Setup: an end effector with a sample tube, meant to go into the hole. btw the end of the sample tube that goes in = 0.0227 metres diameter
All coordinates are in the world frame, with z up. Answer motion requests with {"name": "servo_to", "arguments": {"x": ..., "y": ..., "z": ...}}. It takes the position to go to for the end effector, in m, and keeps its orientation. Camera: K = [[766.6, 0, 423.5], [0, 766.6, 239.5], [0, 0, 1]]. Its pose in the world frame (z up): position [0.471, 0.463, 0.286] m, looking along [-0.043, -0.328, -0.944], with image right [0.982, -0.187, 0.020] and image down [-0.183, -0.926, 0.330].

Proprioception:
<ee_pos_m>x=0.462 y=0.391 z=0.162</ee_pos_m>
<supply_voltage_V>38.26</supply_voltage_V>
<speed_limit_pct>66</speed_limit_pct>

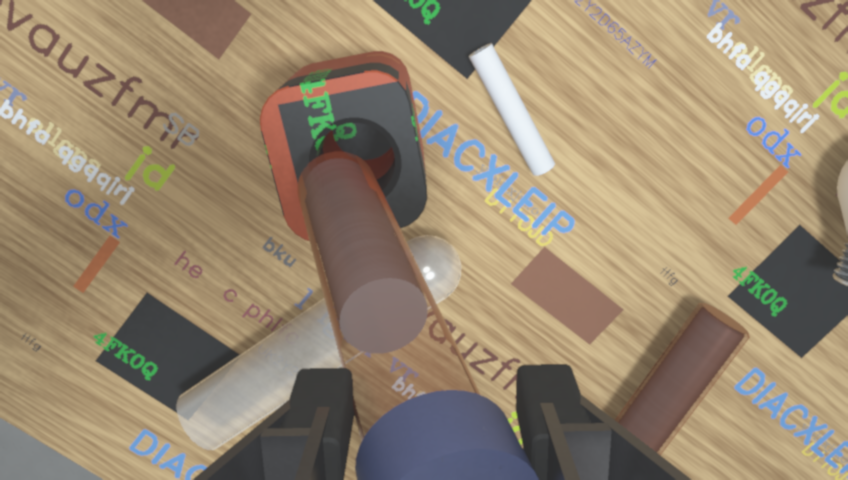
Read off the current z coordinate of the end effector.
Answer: 0.162 m

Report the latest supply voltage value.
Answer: 38.26 V

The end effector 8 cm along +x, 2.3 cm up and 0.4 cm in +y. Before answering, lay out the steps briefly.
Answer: Now at x=0.462 y=0.391 z=0.162
Move by x=0.080 y=0.004 z=0.023
x: 0.462 + 0.080 = 0.542
y: 0.391 + 0.004 = 0.395
z: 0.162 + 0.023 = 0.185
Final answer: {"name": "servo_to", "arguments": {"x": 0.542, "y": 0.395, "z": 0.185}}
